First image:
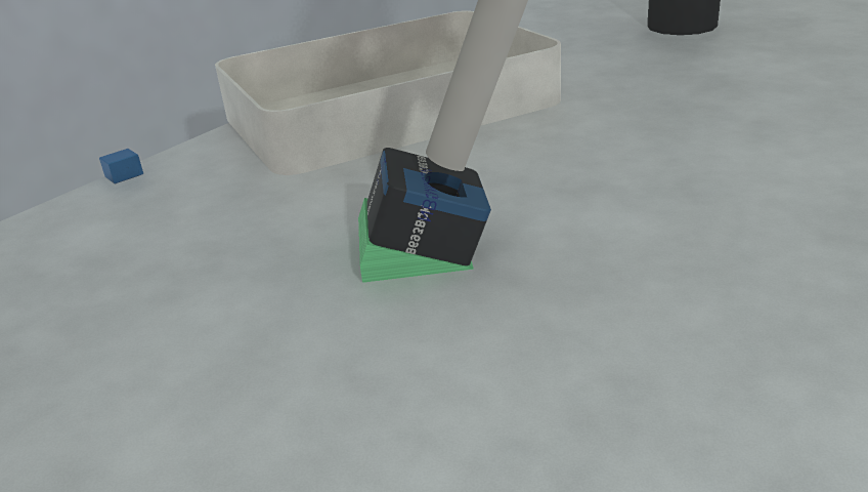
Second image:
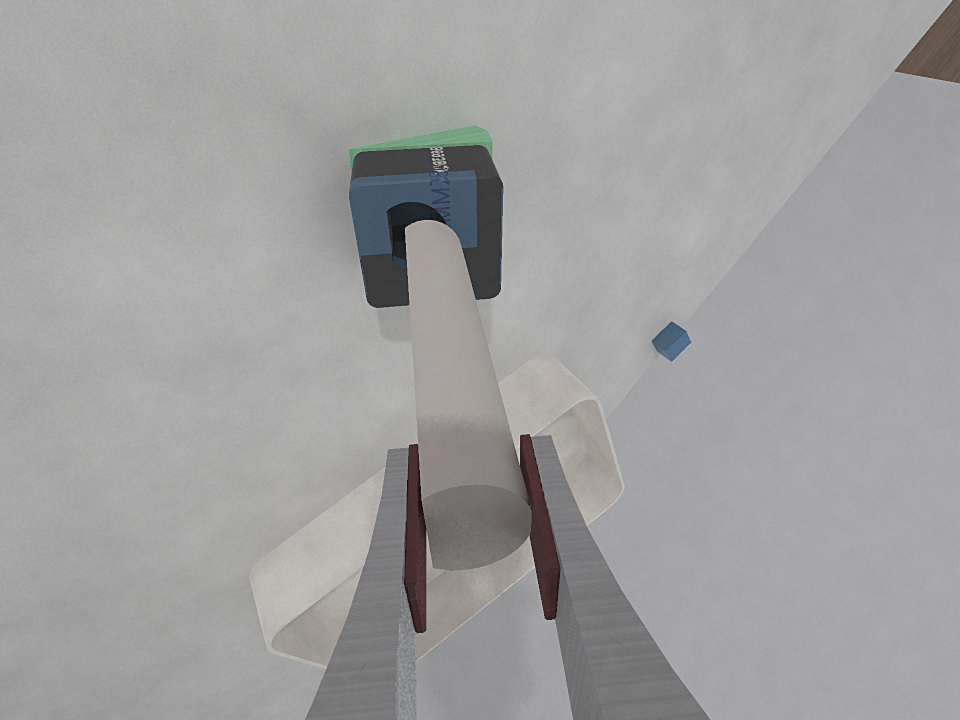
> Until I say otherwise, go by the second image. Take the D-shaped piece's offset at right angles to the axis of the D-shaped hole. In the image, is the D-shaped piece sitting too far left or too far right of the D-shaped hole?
Right
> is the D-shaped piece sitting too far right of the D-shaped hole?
yes
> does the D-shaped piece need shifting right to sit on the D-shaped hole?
no
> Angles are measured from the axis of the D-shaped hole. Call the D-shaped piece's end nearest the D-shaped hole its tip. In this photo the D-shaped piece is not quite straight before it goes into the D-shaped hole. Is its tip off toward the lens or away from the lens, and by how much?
Away from the lens, 4°
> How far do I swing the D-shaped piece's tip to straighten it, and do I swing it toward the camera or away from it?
4°, toward the camera
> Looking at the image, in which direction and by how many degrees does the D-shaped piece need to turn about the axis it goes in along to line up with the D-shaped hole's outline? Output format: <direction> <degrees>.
clockwise 2
